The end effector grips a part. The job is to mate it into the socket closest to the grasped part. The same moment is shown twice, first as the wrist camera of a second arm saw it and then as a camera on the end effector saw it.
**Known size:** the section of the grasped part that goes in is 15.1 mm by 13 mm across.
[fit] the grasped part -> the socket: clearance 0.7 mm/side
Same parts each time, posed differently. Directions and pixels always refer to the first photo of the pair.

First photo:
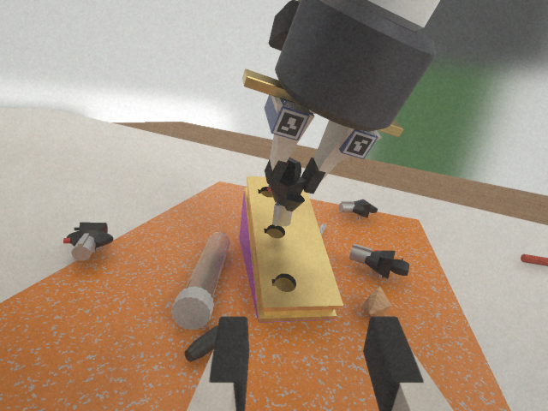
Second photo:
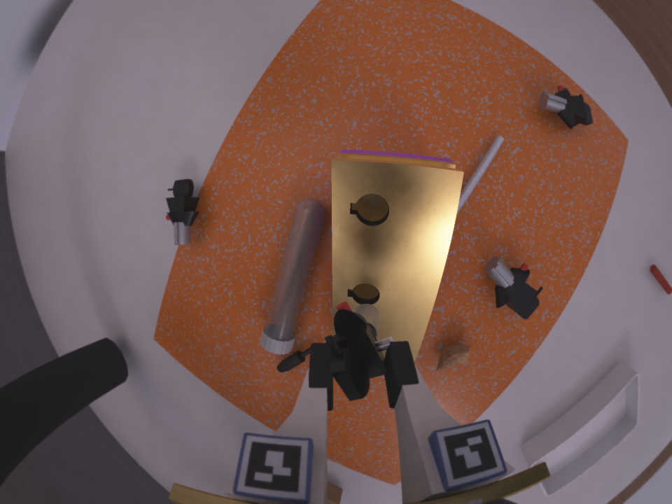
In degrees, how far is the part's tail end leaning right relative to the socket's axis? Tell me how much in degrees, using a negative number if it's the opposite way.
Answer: -8
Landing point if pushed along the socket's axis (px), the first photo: (278, 233)
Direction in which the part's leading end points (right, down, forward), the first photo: [-0.10, 0.88, 0.47]

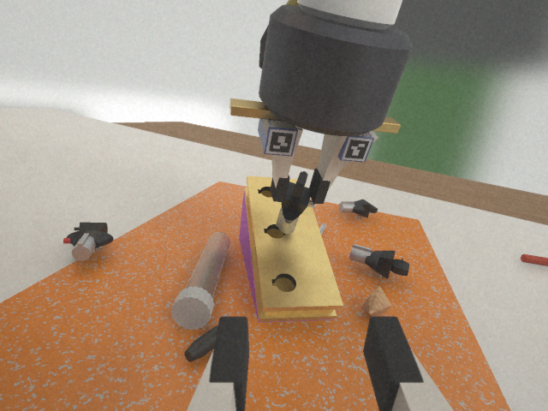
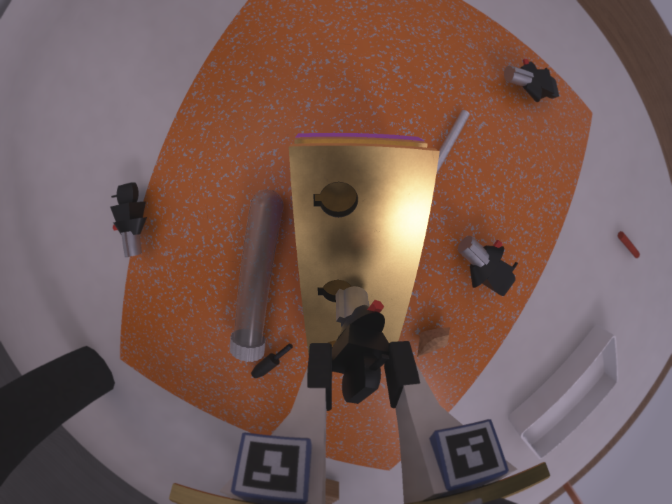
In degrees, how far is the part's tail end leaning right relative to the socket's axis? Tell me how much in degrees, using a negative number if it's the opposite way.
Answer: 0
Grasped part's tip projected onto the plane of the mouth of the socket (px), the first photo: (285, 231)
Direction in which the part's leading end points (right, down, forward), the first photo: [-0.19, 0.72, 0.66]

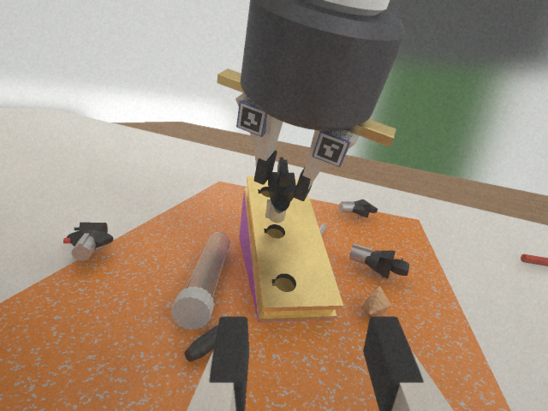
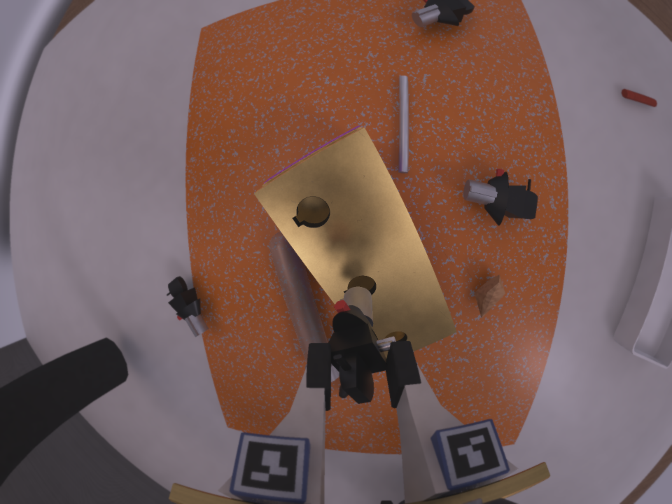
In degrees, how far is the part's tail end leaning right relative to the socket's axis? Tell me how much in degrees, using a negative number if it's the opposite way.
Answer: -5
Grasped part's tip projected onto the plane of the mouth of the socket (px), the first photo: (273, 227)
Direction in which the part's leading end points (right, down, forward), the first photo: [-0.09, 0.68, 0.72]

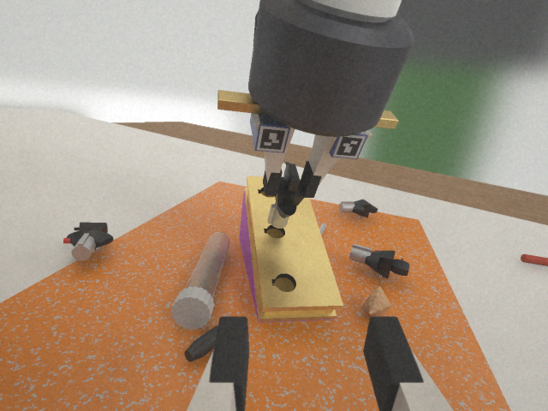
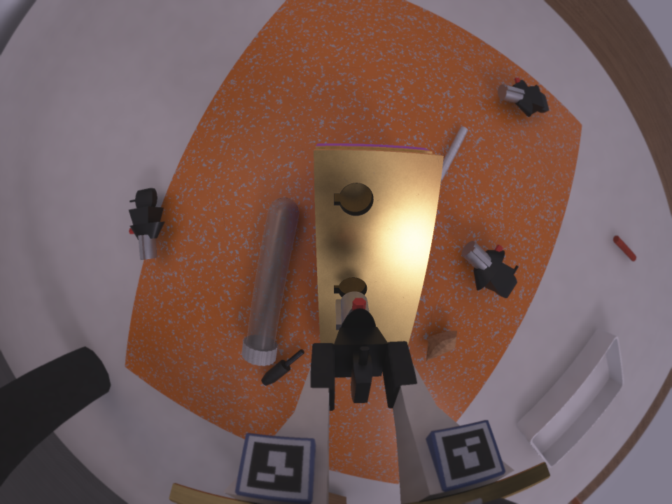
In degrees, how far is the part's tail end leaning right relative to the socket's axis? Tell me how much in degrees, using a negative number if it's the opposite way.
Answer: 0
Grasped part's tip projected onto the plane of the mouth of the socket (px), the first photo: (276, 231)
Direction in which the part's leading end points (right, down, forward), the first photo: [-0.19, 0.72, 0.66]
